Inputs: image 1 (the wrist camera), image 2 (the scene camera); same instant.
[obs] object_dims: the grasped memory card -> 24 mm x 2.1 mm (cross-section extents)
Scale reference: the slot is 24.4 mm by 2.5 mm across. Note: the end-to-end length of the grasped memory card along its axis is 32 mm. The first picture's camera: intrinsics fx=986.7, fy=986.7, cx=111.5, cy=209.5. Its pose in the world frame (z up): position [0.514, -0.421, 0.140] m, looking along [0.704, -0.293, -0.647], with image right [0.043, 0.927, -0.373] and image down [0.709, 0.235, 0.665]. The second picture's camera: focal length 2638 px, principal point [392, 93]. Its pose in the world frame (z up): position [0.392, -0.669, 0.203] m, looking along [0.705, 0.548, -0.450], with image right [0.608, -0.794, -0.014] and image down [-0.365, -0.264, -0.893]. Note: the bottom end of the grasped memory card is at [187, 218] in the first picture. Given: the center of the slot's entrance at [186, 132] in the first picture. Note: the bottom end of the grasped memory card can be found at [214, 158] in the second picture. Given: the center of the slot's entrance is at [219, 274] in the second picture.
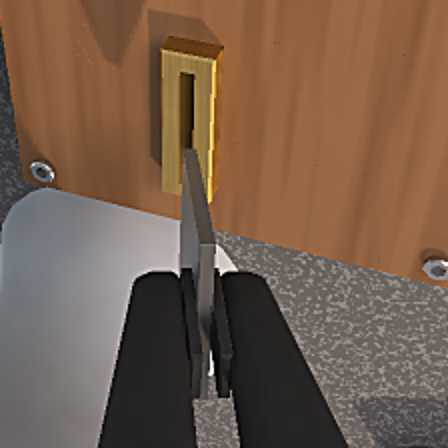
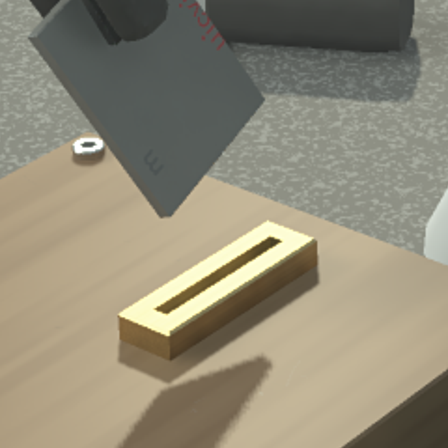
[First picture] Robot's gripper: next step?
Swing the grasped memory card's rear end 14° to the left and 26° away from the viewer, pivoting on its leading end. Move the grasped memory card 6.5 mm to the left and 3.6 mm toward the viewer. Then push it straight in.
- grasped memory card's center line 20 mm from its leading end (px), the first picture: [196, 280]
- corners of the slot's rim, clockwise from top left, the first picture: [179, 71], [194, 74], [192, 186], [178, 183]
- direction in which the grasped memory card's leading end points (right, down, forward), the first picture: [0.00, -0.43, 0.90]
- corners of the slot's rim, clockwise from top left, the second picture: [152, 309], [270, 235], [284, 240], [166, 315]
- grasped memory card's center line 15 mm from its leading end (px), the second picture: [154, 75]
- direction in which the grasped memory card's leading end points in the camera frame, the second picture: [0.50, 0.75, 0.42]
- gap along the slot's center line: 13.9 mm
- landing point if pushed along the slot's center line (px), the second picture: [218, 247]
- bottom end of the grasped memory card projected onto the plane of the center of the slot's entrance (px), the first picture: [213, 163]

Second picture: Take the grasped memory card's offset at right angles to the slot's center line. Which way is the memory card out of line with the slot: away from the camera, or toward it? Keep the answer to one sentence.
It is out of line away from the camera.
